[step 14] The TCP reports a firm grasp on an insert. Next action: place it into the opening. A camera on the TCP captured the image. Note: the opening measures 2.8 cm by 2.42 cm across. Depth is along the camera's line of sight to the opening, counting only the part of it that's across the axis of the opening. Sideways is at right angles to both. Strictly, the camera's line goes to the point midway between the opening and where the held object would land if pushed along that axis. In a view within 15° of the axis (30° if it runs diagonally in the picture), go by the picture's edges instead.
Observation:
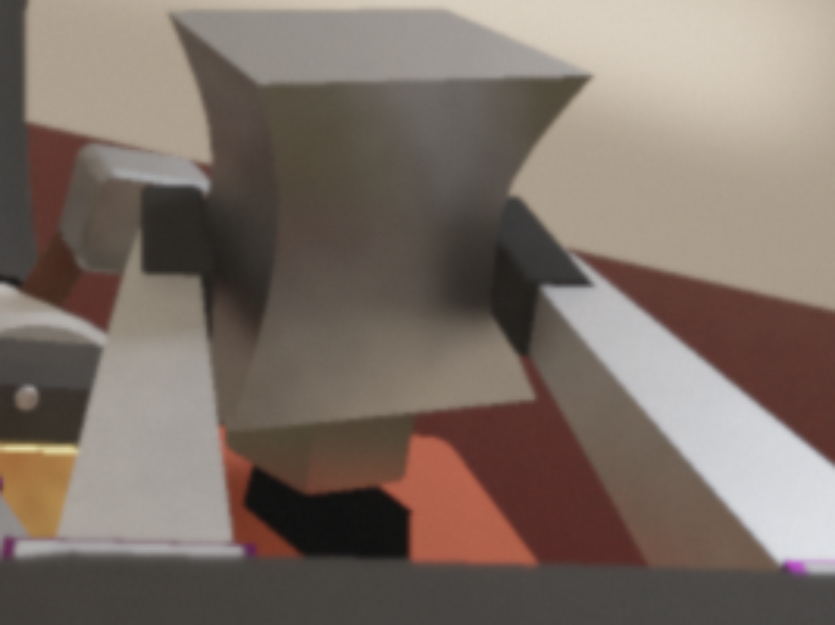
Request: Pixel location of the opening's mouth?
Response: (329, 508)
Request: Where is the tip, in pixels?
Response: (318, 440)
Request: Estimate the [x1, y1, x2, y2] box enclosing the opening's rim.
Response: [243, 449, 411, 572]
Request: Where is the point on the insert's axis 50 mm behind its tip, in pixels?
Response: (359, 90)
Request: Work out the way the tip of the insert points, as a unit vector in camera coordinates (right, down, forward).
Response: [-0.05, 0.94, 0.34]
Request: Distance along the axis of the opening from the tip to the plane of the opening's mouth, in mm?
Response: 10.5 mm
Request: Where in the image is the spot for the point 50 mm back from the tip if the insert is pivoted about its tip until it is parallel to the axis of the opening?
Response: (459, 115)
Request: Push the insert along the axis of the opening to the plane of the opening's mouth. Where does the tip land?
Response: (293, 498)
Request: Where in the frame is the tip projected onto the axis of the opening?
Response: (355, 450)
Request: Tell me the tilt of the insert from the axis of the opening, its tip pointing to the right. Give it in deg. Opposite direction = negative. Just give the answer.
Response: 14
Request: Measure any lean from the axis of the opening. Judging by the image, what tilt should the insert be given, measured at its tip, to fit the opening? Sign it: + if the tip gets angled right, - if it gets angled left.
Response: -14°
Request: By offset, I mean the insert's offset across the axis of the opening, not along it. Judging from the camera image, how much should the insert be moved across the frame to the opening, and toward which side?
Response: 5.1 mm toward the right
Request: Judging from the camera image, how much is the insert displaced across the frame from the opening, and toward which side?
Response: 5.1 mm toward the left
